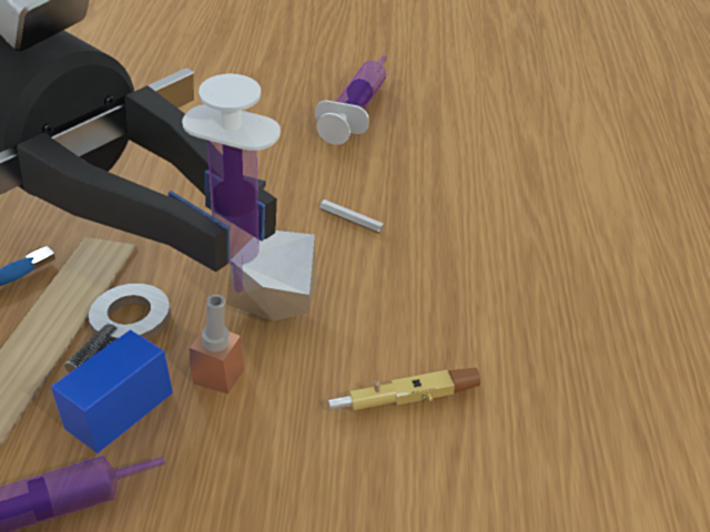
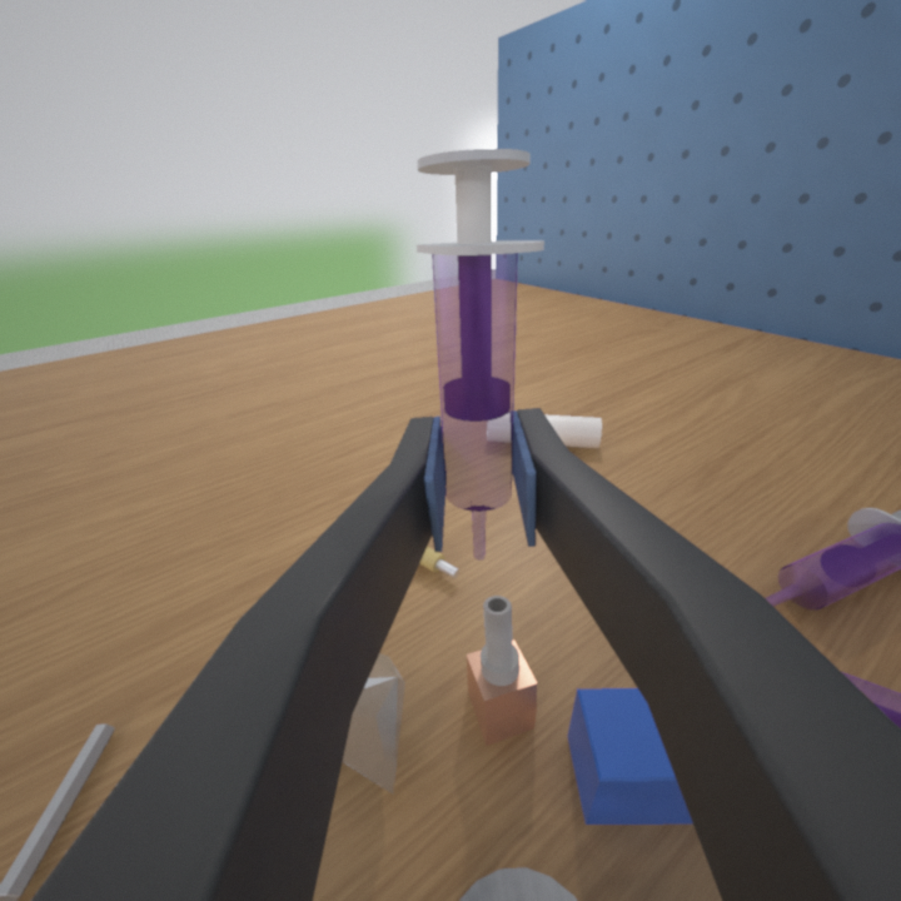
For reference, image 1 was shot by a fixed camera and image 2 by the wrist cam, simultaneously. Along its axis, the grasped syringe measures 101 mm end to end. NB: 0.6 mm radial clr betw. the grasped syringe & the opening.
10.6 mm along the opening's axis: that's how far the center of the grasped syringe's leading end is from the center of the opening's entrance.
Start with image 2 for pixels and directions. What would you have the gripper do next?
Swing the grasped syringe's tail end 2.3° to the left and 2.4° away from the viewer, pivoting on its tip. Move the grasped syringe 4.5 mm to the right and 9.2 mm toward the viewer. Then guide it straight in.
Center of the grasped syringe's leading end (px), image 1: [238, 289]
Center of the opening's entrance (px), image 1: [215, 300]
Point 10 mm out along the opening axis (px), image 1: [216, 284]
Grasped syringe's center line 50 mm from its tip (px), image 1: [234, 200]
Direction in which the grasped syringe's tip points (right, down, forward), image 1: [-0.05, 0.73, 0.68]
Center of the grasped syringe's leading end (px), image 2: [479, 556]
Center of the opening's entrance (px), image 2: [497, 604]
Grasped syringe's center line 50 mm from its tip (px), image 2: [477, 402]
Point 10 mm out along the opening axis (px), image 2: [496, 578]
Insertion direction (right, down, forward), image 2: [0.08, 0.91, 0.41]
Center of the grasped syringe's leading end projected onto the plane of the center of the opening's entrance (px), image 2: [481, 583]
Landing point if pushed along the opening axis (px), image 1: [237, 306]

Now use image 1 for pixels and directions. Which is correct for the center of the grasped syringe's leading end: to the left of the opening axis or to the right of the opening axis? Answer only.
Right

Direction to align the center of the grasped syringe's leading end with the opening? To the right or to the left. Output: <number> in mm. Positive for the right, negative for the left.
-9.7

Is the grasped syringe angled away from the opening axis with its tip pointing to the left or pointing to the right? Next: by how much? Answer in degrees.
Right, 3.3°

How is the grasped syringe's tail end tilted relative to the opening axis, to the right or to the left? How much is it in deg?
Left, 3.3°
